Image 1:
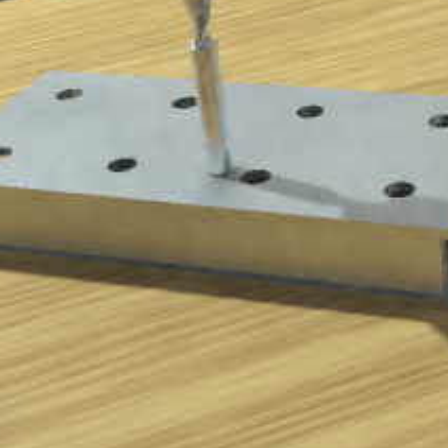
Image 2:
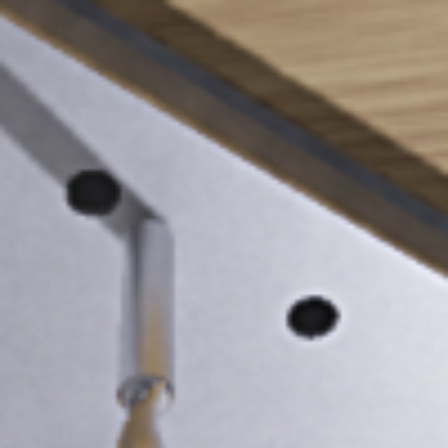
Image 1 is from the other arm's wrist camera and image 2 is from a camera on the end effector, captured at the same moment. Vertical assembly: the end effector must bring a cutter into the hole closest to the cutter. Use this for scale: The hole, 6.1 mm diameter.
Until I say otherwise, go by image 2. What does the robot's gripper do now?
Shift the cutter 0.006 m left and 0.005 m to the near side. Then guide it straight in.
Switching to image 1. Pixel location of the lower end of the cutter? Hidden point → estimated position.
(220, 169)
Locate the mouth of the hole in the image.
(255, 176)
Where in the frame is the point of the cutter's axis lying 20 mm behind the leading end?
(207, 77)
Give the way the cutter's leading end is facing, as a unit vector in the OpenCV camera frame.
[0.08, 0.92, 0.39]
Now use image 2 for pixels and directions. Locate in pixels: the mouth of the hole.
(92, 193)
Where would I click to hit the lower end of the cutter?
(148, 238)
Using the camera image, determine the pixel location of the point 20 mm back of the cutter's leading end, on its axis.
(146, 351)
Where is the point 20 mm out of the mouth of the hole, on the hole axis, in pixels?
(84, 303)
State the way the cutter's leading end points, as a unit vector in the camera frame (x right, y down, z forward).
[0.07, -0.43, 0.90]
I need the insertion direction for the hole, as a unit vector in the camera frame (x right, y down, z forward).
[0.07, -0.43, 0.90]
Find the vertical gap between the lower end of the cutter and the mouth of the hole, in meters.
0.000 m
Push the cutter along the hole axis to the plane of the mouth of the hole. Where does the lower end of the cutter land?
(148, 237)
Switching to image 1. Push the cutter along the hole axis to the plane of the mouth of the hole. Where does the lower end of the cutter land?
(220, 170)
